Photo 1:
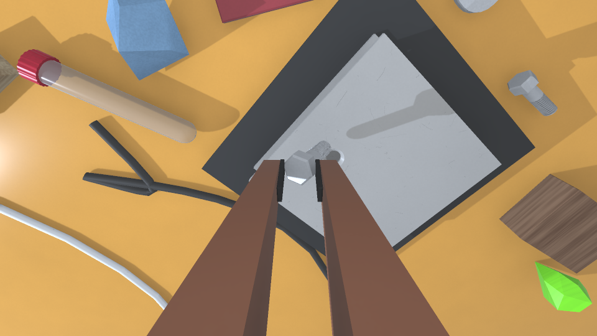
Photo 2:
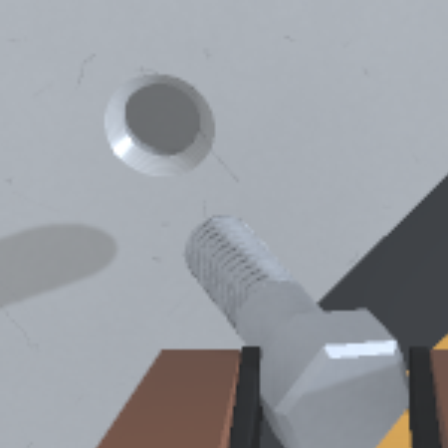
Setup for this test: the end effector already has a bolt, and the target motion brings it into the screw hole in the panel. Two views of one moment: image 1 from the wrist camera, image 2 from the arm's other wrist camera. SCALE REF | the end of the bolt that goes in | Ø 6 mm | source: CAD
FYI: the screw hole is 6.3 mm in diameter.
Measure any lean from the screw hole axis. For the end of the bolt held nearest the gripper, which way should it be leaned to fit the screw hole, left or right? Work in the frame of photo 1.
right
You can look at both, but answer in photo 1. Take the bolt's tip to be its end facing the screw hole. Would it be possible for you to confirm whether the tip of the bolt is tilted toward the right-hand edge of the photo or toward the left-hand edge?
It is tilted toward the right-hand edge.
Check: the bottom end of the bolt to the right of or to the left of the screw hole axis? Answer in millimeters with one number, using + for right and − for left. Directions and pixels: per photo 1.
-2.7
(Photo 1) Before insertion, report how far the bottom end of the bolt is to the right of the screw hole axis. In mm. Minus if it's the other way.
-2.7
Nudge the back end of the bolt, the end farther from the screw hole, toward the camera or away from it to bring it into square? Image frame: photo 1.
Away from it
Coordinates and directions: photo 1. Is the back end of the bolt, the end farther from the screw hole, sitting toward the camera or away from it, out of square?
Toward the camera
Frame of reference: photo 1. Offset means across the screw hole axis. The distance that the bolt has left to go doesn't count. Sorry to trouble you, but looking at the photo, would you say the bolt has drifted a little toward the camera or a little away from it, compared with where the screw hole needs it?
toward
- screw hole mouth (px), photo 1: [333, 158]
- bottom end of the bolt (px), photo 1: [324, 147]
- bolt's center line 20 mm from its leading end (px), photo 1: [301, 166]
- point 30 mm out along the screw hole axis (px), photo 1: [343, 196]
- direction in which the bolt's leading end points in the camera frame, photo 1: [0.44, -0.36, 0.82]
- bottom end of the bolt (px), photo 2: [217, 247]
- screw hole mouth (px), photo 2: [159, 126]
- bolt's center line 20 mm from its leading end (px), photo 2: [325, 378]
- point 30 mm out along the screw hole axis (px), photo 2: [103, 321]
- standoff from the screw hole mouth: 6.5 mm
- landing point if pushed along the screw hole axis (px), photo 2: [223, 210]
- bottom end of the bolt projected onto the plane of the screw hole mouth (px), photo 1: [323, 141]
